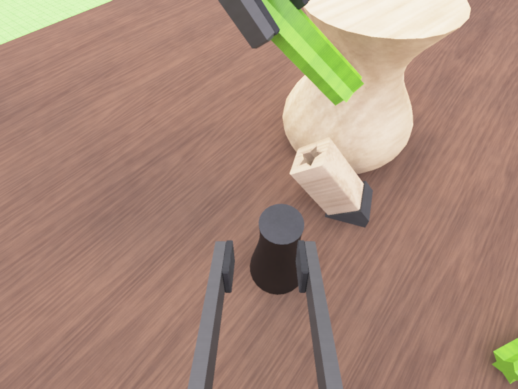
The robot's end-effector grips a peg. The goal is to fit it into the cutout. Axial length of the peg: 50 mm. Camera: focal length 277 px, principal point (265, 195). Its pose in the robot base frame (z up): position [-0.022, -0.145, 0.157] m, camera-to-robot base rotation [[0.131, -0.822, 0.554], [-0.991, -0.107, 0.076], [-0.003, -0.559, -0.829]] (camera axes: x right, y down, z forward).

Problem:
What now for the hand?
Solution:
Tilt the peg's rear end 9° right and 12° toward the camera, pivoting on its tip. Roll it 18° counterclockwise, as seen from its rear end. Shift the peg 31 mm left and 29 mm away from the camera. Then slide it straight in.

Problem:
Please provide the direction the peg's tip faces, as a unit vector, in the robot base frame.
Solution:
[-0.23, -0.78, -0.58]

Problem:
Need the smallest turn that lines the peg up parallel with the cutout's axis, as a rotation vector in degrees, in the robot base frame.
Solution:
[13, -6, 3]

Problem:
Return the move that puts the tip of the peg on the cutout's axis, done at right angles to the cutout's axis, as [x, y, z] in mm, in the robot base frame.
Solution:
[14.3, 29.2, -27.1]
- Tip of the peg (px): (350, 92)
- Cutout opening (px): (309, 156)
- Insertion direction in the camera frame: [0.63, 0.59, 0.51]
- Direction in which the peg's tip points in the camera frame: [0.75, 0.59, 0.29]
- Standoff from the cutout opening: 30 mm
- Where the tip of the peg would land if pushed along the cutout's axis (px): (382, 145)
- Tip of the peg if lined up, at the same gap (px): (277, 116)
